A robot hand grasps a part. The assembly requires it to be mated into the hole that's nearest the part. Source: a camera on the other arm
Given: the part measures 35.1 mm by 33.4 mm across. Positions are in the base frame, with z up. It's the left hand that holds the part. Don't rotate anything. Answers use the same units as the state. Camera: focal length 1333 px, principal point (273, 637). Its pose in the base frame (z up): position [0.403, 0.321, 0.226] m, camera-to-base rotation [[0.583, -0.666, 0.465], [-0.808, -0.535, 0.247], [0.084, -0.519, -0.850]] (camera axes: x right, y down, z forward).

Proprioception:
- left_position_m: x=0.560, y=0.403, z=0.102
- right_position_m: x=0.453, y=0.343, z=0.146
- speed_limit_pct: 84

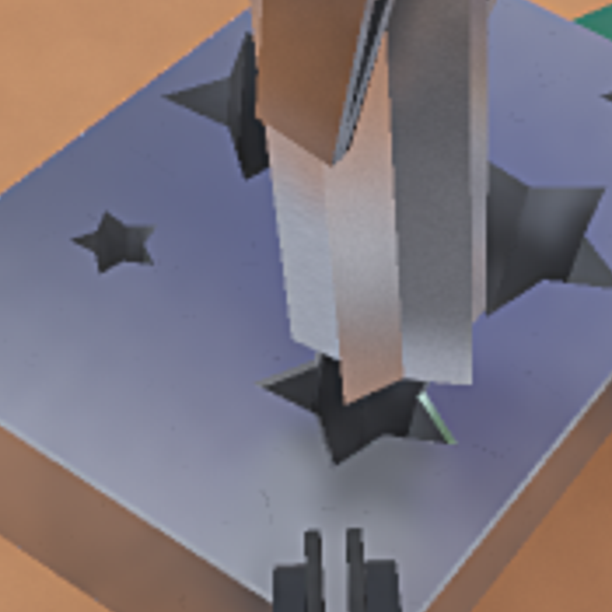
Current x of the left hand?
0.560 m
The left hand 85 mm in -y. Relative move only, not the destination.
x=0.000, y=-0.085, z=0.000
